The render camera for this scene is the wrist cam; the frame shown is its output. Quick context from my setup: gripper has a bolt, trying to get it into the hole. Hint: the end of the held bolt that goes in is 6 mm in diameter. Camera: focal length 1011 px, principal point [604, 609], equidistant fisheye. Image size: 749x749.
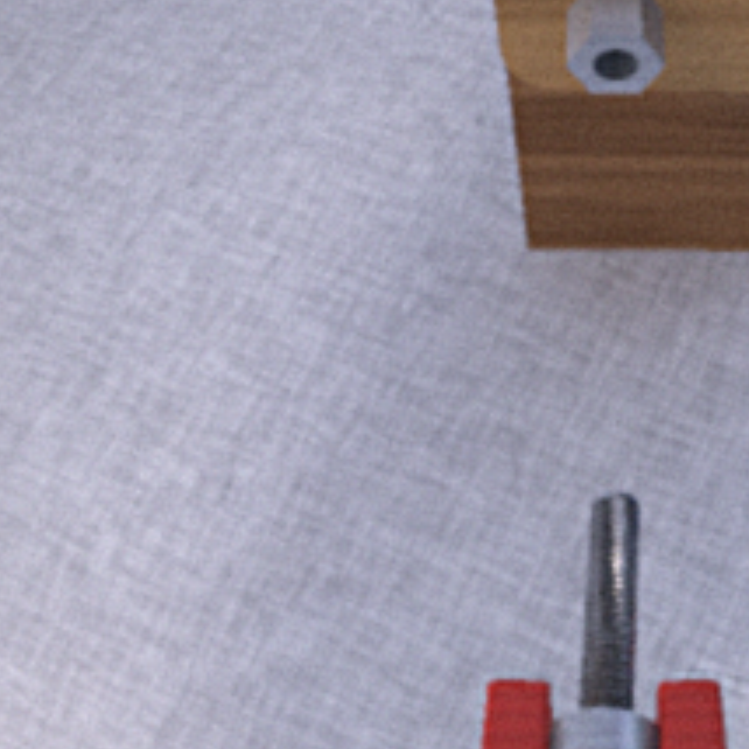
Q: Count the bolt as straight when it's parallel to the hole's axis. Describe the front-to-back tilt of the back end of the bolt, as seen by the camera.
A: Leaning toward the camera
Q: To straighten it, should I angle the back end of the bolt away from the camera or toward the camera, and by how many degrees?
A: Away from the camera, 17 degrees
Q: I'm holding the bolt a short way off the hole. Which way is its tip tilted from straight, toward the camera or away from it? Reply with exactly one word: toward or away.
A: away
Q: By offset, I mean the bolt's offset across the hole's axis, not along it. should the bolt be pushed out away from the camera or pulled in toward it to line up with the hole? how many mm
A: pulled in toward the camera, 7 mm
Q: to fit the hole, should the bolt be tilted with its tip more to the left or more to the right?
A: left
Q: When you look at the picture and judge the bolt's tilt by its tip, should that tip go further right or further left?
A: The tip should go further left.
